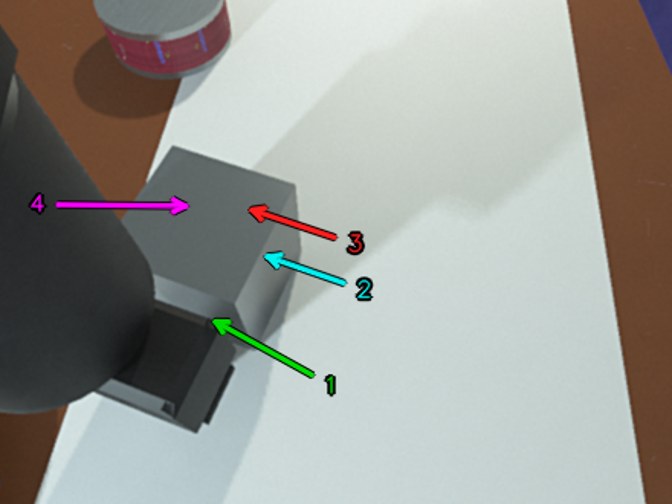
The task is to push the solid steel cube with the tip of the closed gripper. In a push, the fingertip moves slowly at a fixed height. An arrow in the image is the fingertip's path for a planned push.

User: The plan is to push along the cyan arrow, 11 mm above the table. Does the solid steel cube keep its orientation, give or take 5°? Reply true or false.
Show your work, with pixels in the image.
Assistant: The push goes from (343, 283) to (267, 256).
In the image, it goes mostly left.
The center of mass is at (215, 252). Projected to the push's height, it's at (223, 271).
The push's line passes above the center of mass.
Pushing left, above the center of mass, turns it counterclockwise.
Answer: false
